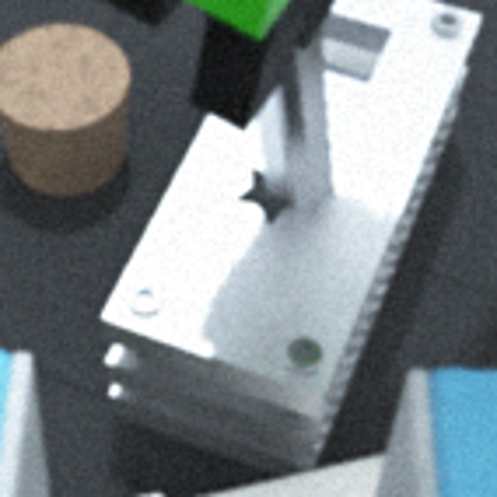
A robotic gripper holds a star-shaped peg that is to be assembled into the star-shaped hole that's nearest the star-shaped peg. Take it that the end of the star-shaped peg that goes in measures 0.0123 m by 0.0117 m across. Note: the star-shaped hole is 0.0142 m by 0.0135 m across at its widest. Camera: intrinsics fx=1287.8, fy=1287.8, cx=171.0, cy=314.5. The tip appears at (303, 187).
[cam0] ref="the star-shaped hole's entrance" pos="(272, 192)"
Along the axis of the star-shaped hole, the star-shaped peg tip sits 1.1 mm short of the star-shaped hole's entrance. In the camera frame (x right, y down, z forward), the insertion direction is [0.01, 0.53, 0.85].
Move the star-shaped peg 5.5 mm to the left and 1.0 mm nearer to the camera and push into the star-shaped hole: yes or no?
No. Tilt the star-shaped peg's tail end 8° to the right and 2° further from the camera, pivoting on its tip. Twist it 7° anticlockwise, as seen from its tail end. Then make that move, and slide it straight in.
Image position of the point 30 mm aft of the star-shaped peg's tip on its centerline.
(290, 74)
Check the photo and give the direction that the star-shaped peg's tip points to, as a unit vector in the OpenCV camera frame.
[0.16, 0.51, 0.85]
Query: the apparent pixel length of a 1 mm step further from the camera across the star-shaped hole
4.5
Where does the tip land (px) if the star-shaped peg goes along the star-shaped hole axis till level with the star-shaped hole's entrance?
(303, 191)
